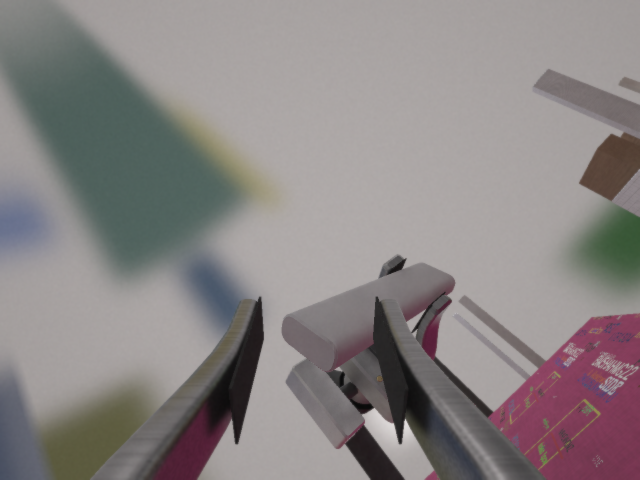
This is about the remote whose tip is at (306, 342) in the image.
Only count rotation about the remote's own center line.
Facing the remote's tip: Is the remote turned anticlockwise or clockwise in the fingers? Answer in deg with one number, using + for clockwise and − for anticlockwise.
-16.4

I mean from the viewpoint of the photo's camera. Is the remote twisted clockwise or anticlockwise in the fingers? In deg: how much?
16.4 deg anticlockwise

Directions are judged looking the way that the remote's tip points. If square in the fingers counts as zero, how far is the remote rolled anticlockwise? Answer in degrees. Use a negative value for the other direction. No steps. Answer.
-16.4

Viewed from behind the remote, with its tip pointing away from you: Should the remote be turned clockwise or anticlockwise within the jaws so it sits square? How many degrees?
16.4 deg anticlockwise

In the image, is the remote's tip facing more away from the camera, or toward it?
toward
